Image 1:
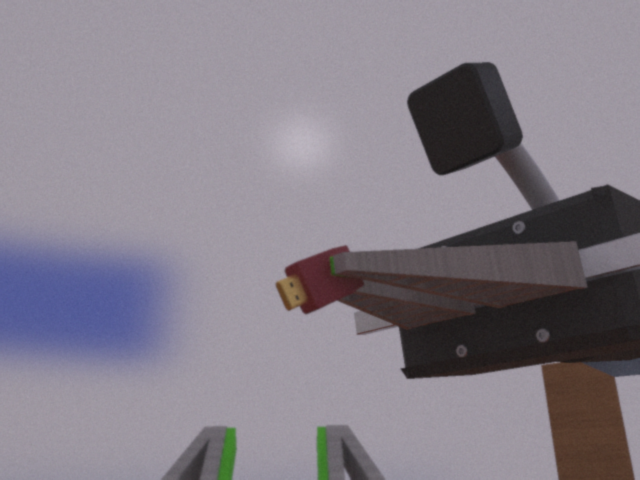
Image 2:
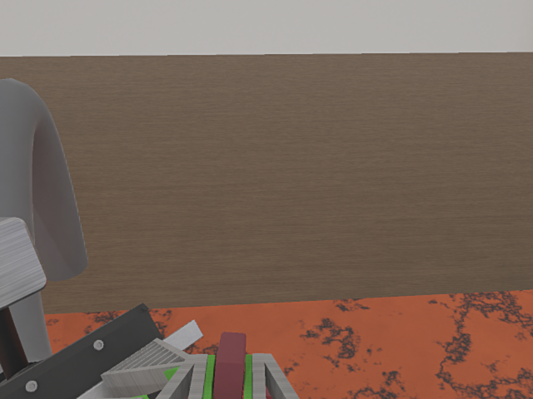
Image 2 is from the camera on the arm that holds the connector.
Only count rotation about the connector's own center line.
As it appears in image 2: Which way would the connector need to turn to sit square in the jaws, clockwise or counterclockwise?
Counterclockwise
